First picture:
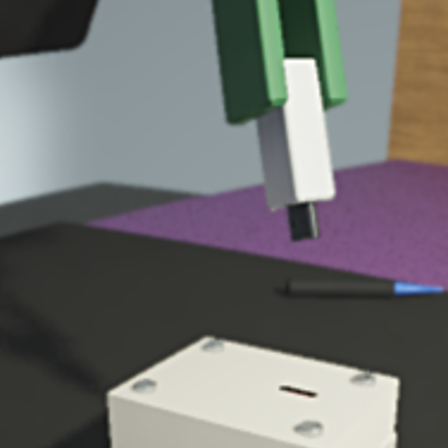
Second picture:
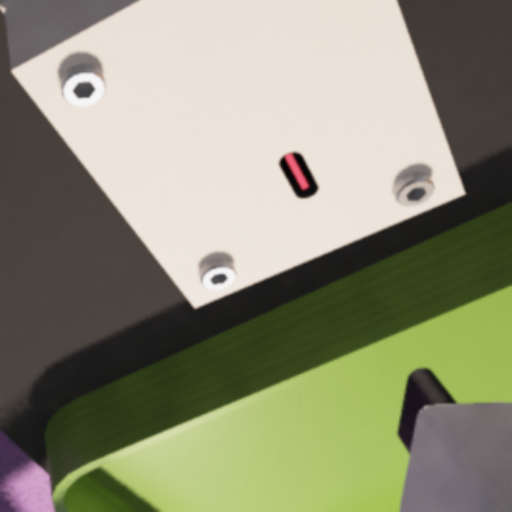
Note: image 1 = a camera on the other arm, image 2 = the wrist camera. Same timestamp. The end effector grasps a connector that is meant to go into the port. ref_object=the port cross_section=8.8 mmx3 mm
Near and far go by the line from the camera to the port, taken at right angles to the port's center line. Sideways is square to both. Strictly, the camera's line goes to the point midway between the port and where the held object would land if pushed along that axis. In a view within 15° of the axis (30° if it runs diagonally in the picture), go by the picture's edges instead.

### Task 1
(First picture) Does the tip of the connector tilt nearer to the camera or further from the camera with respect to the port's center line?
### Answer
nearer
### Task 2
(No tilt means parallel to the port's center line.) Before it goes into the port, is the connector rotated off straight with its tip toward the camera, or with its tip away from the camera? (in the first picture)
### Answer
It's rotated with its tip toward the camera.
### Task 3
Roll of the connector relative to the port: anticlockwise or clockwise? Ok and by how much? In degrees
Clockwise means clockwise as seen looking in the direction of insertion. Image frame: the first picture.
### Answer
clockwise, 31°
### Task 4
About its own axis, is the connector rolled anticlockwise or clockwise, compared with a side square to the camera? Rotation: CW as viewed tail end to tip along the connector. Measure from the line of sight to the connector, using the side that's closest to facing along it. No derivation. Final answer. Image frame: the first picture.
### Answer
anticlockwise
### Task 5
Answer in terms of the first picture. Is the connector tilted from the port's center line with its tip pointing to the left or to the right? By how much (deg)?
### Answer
right, 12°
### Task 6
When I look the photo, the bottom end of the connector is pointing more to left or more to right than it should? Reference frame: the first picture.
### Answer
right
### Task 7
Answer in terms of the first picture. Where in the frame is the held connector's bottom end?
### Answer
(305, 240)
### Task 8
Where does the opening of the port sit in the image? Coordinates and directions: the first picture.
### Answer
(298, 391)
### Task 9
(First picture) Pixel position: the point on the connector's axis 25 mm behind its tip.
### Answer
(287, 111)
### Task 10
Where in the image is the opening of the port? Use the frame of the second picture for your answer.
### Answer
(299, 175)
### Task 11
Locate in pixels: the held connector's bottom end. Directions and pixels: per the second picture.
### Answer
(414, 403)
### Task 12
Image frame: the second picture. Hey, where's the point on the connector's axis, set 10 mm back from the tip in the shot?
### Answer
(473, 486)
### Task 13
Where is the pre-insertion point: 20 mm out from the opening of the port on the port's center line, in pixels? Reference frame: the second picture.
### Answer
(364, 308)
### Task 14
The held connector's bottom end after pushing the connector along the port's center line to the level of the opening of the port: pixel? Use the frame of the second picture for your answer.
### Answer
(300, 174)
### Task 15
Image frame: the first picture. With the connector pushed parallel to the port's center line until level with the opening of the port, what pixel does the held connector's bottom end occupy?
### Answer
(298, 391)
